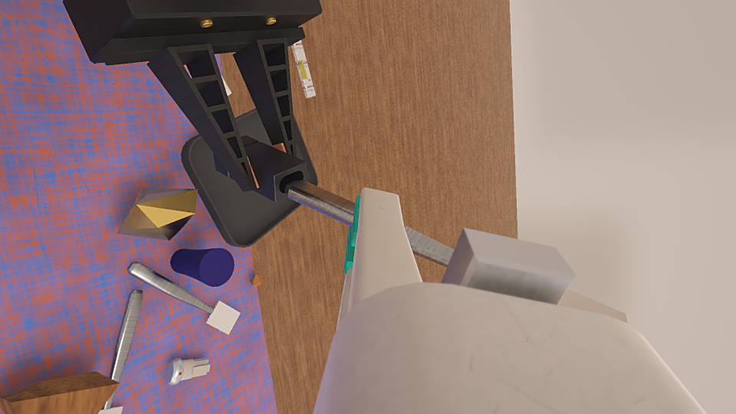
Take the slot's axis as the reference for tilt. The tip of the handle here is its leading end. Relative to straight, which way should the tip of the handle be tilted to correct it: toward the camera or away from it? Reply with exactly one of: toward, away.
away

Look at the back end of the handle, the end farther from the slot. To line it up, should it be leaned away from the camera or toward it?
Toward it

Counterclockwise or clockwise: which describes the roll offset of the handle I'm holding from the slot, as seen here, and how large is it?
Clockwise, 8°.

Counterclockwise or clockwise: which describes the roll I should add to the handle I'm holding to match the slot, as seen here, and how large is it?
Counterclockwise, 8°.

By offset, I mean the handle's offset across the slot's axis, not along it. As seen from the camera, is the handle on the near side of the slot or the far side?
near

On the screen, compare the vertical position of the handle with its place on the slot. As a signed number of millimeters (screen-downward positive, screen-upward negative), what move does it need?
-2.3 mm

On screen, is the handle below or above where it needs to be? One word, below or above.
below
